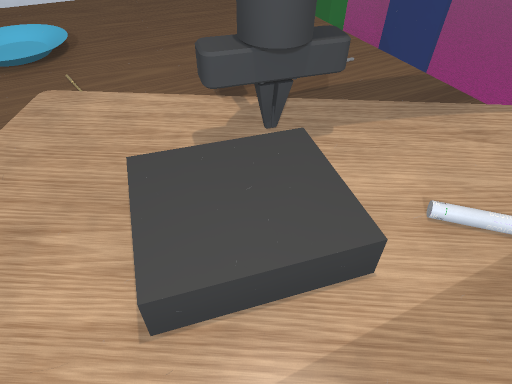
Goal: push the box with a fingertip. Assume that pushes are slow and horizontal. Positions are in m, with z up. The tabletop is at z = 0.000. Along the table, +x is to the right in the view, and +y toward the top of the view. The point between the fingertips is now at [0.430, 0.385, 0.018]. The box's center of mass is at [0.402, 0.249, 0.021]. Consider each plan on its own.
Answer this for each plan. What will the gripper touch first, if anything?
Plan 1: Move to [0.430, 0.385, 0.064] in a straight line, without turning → Nothing
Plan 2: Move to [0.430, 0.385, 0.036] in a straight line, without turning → Nothing
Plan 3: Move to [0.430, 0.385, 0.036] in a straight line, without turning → Nothing
